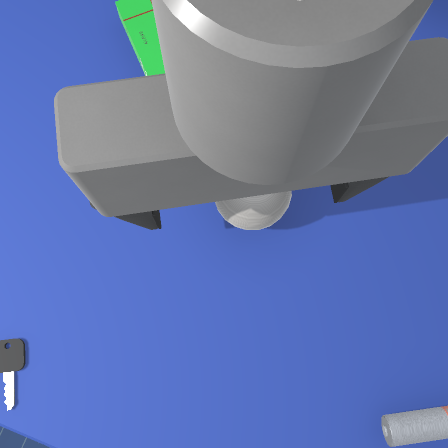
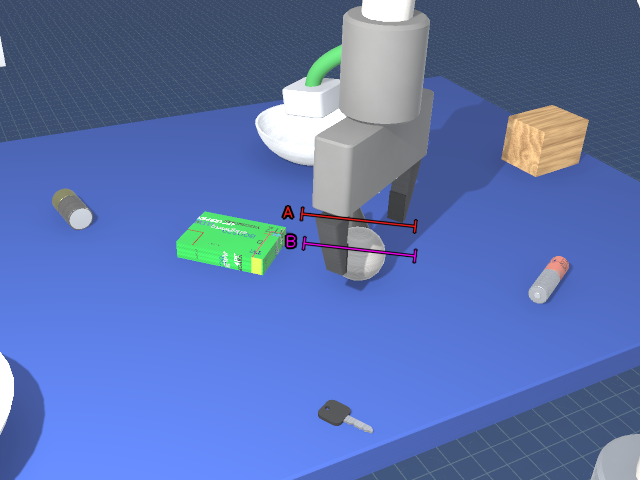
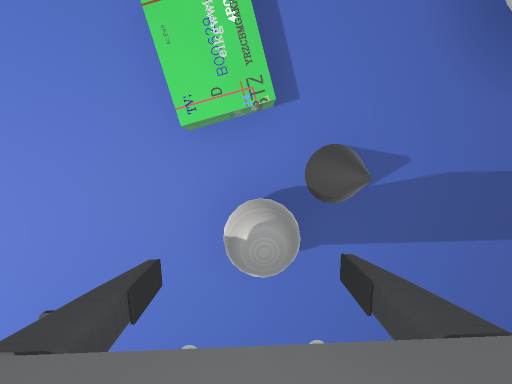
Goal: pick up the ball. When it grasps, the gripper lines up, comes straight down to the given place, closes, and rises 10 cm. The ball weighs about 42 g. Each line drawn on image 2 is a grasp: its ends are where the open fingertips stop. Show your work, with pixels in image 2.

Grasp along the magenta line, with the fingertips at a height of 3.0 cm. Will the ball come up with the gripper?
Open fingertips: (304, 243) and (415, 256)
Way in: clear.
The fingers overlap it by 2.1 cm from their tips.
Width at the pads: 4.9 cm
Once gripped, the pads press on it about 10° from head-on.
Weight: about 42 g
Center of mass: (358, 253), 0.0 cm horizontally from the middle of where it's gripped
The pads can hold that.
Answer: Yes.
